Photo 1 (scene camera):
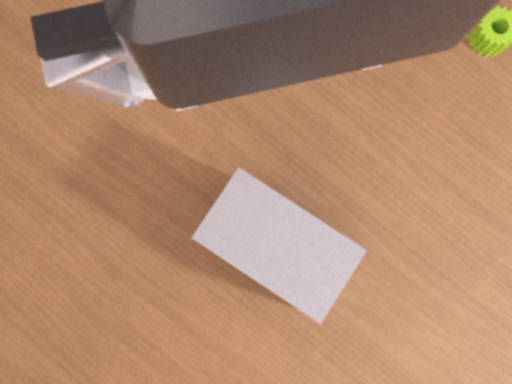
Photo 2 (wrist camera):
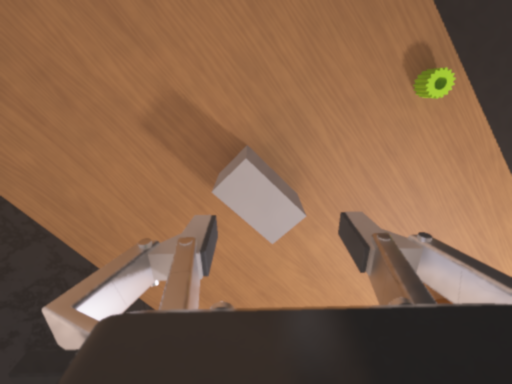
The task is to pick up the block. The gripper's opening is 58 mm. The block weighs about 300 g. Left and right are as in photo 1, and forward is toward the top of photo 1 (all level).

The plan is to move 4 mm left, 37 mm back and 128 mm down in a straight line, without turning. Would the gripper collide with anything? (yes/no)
no
